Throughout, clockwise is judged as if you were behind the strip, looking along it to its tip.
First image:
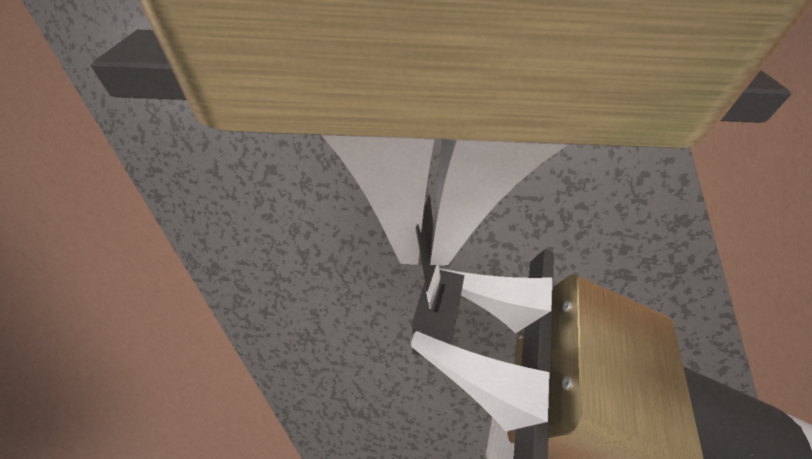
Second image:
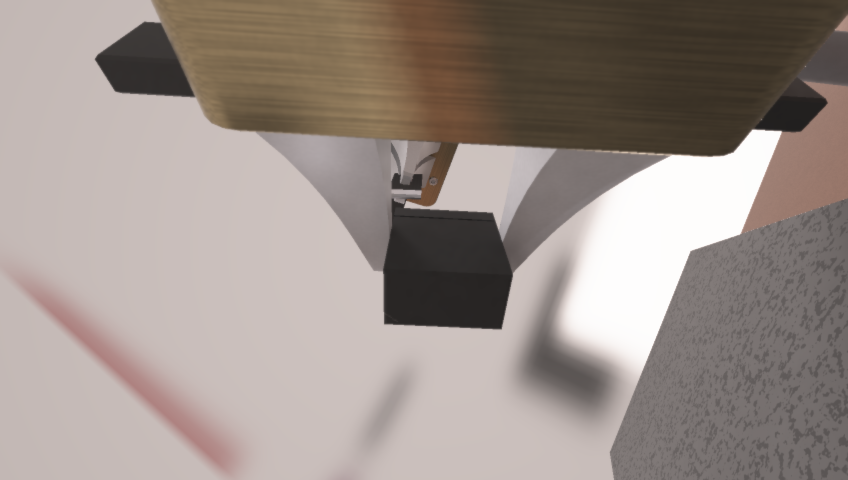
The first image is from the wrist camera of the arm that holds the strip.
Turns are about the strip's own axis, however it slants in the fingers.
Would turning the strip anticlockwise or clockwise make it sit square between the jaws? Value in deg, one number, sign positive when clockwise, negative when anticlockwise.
-16
